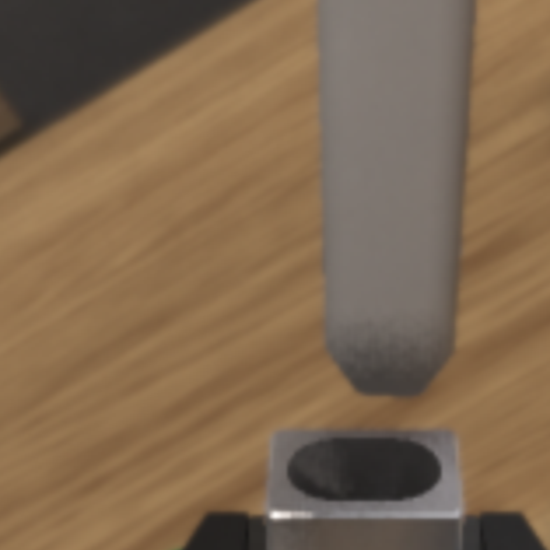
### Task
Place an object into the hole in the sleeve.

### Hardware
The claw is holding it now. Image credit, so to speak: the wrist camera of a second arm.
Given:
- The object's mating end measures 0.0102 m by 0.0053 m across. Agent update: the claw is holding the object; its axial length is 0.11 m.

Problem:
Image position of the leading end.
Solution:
(389, 383)
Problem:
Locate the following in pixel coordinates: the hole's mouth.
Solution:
(364, 468)
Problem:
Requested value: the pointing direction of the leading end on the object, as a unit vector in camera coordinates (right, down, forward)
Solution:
[0.00, 0.73, 0.68]
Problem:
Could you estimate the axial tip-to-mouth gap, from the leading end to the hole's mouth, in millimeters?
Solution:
7.8 mm
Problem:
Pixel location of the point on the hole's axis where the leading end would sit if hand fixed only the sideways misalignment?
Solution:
(364, 394)
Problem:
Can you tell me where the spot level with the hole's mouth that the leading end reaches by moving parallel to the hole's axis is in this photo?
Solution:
(388, 457)
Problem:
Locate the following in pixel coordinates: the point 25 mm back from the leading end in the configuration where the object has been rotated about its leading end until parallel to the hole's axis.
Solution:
(393, 91)
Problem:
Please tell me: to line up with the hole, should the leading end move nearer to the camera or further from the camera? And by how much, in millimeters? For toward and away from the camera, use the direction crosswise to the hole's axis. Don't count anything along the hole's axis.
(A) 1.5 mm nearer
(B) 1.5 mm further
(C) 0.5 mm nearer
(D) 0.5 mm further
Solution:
A
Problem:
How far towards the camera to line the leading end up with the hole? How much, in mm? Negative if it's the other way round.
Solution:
1.5
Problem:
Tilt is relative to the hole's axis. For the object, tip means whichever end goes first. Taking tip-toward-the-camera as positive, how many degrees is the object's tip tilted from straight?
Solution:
-3 degrees
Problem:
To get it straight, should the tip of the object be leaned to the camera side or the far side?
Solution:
Lean it 3° to the camera side.
